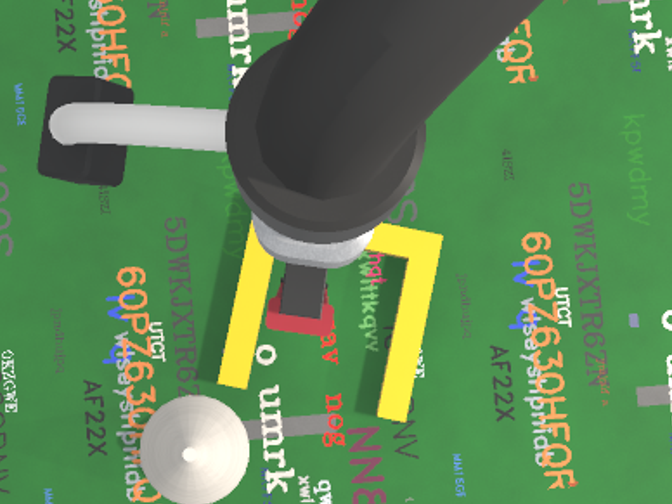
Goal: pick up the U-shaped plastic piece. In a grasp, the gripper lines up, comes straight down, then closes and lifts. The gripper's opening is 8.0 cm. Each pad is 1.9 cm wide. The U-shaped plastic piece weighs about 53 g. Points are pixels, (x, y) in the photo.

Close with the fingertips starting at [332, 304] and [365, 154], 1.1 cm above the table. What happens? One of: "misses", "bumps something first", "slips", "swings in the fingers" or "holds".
holds
